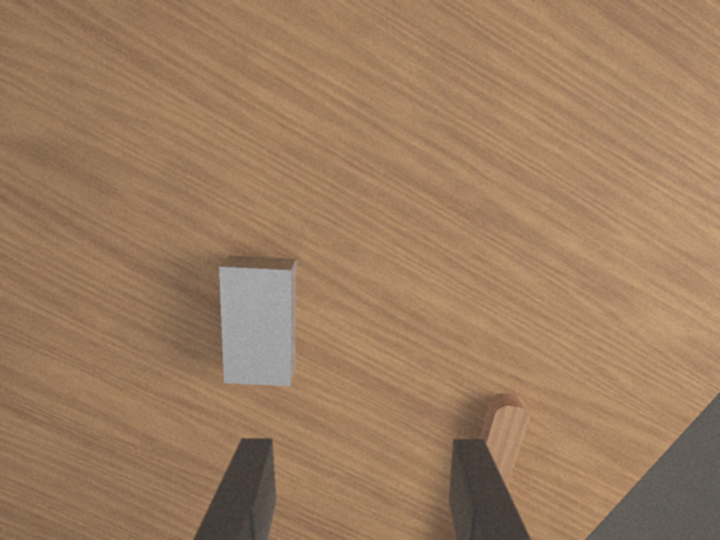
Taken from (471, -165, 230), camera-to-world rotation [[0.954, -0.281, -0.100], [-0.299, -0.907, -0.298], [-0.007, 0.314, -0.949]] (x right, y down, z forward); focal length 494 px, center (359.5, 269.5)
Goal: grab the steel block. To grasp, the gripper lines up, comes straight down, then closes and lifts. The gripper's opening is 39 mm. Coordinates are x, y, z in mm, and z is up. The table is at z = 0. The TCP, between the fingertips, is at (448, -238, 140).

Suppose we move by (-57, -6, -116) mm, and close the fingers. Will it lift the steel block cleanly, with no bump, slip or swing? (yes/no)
no

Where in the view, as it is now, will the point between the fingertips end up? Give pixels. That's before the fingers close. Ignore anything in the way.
(247, 333)

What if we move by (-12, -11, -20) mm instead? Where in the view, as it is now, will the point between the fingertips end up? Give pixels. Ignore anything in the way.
(333, 461)

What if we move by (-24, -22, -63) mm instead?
(317, 413)

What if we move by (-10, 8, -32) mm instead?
(322, 377)

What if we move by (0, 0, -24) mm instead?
(362, 408)

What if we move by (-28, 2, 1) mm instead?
(239, 496)

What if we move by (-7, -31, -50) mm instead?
(371, 443)
